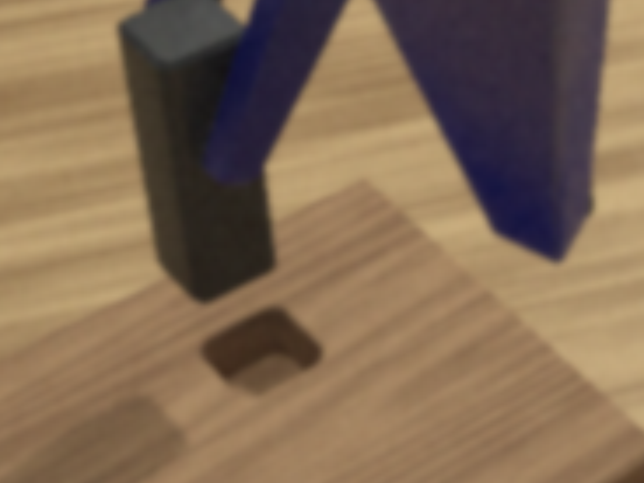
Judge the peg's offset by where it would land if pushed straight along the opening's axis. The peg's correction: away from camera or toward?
Away from the camera.
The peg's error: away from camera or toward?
Toward the camera.
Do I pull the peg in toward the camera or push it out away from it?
Push it out away from the camera, 2.4 mm.
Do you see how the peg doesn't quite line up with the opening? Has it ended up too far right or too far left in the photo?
It's ended up too far left.
